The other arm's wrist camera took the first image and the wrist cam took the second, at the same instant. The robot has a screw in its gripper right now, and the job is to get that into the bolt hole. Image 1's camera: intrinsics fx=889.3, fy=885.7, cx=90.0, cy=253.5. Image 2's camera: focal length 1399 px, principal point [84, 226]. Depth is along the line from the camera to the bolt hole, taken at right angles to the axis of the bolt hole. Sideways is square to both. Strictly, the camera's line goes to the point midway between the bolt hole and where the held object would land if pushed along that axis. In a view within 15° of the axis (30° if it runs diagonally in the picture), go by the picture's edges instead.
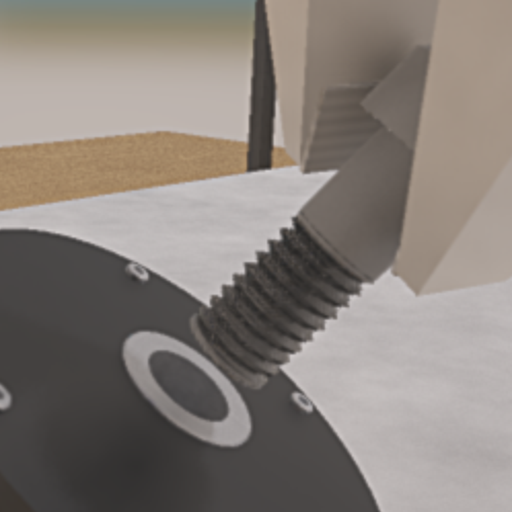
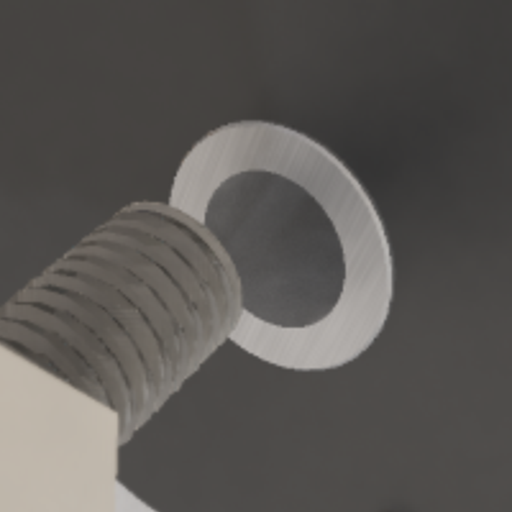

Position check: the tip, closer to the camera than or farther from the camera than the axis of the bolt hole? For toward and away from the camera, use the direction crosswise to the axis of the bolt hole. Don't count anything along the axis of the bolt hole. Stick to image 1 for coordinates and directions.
Closer
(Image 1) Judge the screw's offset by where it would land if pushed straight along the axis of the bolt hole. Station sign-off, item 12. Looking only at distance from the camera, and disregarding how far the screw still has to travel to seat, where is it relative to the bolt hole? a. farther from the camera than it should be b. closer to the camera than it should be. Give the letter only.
b
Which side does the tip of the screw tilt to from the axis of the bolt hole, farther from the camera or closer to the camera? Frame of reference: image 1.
Closer
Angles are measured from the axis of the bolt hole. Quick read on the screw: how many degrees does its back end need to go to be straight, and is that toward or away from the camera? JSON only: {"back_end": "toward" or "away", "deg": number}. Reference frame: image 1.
{"back_end": "toward", "deg": 7}
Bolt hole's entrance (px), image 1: [188, 384]
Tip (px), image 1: [224, 353]
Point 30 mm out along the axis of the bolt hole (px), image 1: [277, 279]
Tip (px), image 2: [175, 271]
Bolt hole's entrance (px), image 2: [272, 250]
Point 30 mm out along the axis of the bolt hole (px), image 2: [111, 352]
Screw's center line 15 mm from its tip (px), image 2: [98, 341]
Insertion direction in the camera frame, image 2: [0.66, -0.35, 0.67]
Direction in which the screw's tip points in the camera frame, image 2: [0.60, -0.49, 0.63]
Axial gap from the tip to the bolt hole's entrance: 12.7 mm
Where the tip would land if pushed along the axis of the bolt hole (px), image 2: [238, 233]
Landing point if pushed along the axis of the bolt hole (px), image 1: [187, 397]
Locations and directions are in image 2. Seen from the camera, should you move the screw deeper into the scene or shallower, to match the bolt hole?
Shallower
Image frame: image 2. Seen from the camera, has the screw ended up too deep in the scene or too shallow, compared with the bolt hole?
Too deep
